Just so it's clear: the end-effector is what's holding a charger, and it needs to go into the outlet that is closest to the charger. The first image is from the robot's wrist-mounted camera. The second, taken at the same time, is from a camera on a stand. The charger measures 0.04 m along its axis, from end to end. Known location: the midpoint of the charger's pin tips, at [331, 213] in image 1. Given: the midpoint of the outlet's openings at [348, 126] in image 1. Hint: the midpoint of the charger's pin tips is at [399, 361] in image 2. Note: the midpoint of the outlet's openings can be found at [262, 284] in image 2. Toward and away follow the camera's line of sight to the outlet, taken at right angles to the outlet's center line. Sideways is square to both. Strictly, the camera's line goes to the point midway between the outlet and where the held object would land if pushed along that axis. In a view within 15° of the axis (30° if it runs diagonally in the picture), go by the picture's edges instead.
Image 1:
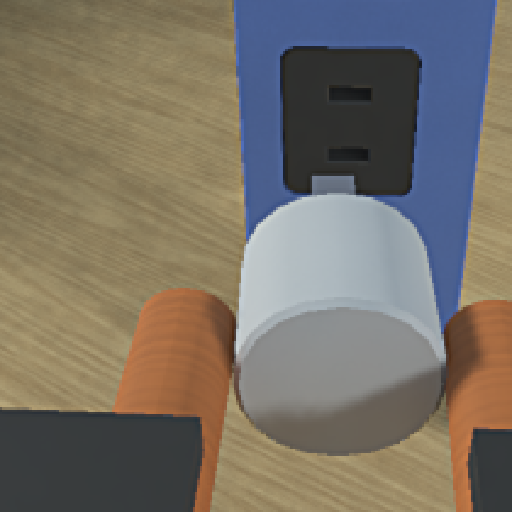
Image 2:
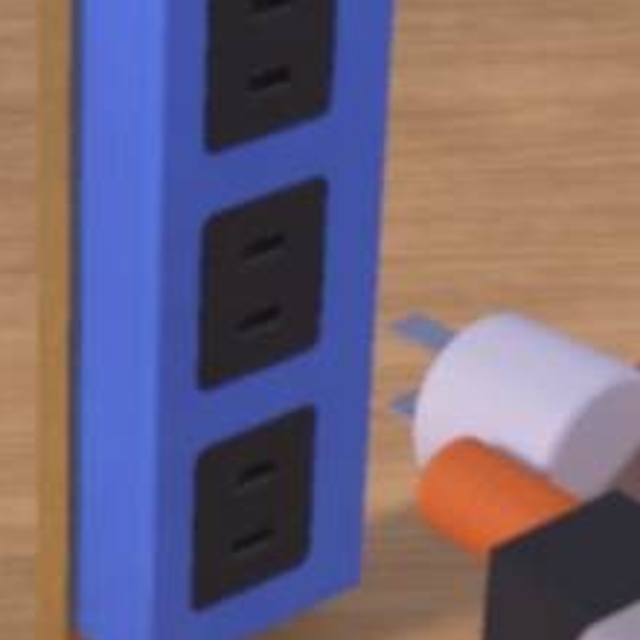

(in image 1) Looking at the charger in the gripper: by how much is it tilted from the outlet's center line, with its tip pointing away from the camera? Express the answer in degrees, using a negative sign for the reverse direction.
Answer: 3
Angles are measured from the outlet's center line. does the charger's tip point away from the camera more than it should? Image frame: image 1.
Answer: yes
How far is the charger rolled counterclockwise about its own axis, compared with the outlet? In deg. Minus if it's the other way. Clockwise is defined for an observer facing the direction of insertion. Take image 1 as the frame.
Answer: -1
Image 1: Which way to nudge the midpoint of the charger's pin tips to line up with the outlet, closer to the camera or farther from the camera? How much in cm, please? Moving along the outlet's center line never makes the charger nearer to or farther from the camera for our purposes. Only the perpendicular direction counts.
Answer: farther, 0.27 cm
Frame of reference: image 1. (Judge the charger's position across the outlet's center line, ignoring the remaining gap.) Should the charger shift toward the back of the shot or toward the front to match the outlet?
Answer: Toward the back
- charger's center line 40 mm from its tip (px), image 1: [340, 383]
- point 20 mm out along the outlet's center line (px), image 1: [346, 184]
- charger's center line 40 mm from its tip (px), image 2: [606, 462]
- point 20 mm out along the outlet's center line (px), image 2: [349, 337]
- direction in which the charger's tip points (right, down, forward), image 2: [-0.74, -0.33, 0.59]
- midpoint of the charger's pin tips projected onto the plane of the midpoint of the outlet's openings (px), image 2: [252, 272]
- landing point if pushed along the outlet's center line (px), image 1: [337, 112]
